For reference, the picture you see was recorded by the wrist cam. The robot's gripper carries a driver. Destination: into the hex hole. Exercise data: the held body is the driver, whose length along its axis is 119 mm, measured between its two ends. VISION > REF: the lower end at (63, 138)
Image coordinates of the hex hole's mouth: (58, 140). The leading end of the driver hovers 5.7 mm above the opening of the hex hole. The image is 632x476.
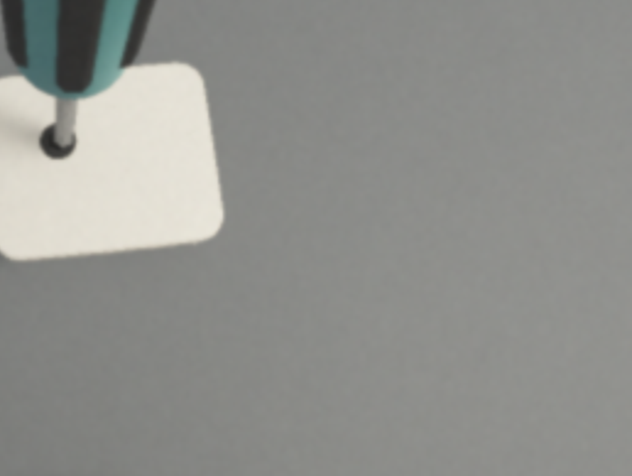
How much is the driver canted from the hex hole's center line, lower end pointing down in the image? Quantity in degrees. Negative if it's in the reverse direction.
+1
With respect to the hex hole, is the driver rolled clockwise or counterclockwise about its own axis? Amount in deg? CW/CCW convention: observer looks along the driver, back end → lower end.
Hard to tell from this view: probably between 31° clockwise and 1° counterclockwise. A closer look or another angle would help.
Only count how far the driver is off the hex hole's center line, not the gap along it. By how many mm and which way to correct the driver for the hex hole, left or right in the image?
1.4 mm left
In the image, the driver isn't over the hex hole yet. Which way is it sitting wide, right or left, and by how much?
Right, 1.4 mm
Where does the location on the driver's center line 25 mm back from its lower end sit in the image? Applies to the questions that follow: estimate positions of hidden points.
(66, 109)
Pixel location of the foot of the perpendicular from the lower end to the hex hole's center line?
(58, 135)
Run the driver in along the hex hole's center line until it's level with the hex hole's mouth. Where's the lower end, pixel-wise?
(63, 143)
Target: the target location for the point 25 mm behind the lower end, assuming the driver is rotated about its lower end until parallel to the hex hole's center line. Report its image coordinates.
(66, 111)
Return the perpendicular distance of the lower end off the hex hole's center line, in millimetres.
1.6
